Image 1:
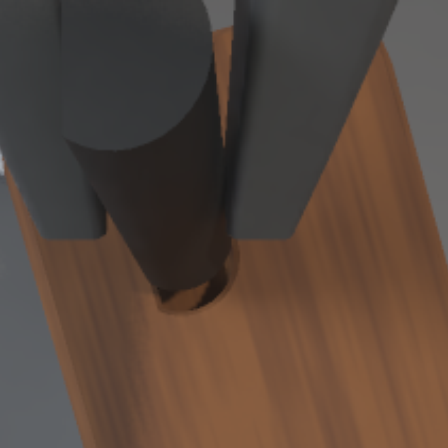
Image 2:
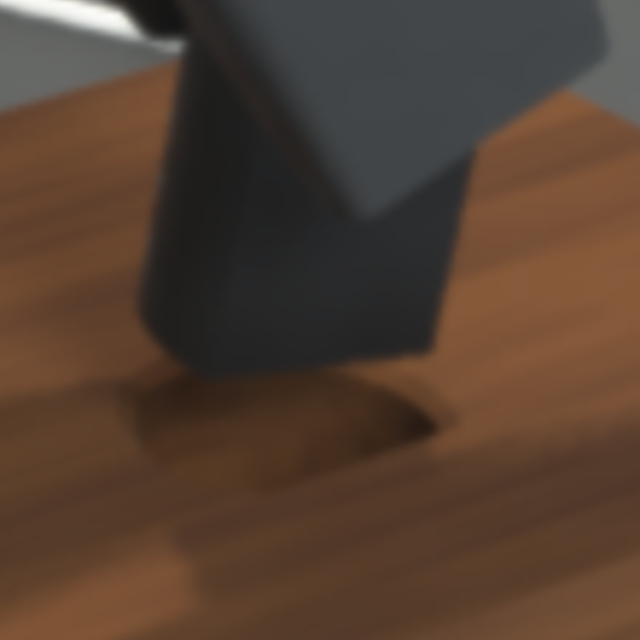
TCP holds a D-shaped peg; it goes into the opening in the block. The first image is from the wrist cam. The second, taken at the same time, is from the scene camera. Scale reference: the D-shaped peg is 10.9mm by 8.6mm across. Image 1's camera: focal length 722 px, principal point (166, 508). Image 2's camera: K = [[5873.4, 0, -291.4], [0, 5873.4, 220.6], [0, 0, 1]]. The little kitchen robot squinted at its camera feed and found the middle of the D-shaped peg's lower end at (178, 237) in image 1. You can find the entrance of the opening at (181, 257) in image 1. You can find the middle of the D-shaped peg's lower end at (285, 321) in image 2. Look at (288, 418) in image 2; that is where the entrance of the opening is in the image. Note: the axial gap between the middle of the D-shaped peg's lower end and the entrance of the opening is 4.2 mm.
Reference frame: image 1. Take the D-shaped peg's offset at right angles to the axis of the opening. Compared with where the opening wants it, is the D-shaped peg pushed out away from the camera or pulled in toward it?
Pushed out
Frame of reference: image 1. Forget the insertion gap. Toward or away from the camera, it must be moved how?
Toward the camera
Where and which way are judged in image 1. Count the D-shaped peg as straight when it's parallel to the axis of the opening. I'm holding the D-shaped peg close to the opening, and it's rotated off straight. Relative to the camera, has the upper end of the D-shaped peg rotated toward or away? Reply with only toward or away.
toward
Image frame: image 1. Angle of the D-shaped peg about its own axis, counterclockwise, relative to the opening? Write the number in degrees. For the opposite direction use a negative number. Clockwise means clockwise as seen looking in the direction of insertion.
-16
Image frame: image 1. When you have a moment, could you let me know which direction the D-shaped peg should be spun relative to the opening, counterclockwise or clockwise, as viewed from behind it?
Counterclockwise
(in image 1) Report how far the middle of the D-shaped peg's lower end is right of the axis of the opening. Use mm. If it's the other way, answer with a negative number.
0
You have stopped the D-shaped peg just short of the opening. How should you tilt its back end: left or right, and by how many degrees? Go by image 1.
Right, 7°
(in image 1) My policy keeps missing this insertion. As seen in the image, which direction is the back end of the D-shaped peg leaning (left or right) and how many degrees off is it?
Left, 7 degrees
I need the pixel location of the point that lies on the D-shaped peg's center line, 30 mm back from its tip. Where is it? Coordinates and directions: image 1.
(126, 83)
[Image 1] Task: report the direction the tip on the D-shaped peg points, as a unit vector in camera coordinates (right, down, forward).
[0.12, -0.06, 0.99]
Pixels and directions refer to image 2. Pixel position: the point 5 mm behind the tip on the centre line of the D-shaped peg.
(308, 204)
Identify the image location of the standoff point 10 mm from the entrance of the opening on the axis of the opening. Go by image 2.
(311, 170)
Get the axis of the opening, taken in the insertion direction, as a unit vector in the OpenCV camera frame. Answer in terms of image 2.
[-0.04, 0.90, 0.43]
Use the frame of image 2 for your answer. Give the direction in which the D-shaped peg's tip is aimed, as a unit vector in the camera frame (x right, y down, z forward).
[-0.12, 0.85, 0.52]
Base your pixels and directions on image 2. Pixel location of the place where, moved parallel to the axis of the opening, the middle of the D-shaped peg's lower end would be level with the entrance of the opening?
(275, 424)
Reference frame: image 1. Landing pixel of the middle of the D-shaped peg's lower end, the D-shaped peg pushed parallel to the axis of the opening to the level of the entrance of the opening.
(178, 250)
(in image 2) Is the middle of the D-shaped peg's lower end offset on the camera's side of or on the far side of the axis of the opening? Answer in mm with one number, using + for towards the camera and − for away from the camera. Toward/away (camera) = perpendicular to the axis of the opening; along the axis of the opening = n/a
1
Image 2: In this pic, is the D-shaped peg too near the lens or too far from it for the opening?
Too near
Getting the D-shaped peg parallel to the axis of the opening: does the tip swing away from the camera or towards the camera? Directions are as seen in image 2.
Towards
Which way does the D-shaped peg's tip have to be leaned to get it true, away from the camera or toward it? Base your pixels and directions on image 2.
Toward
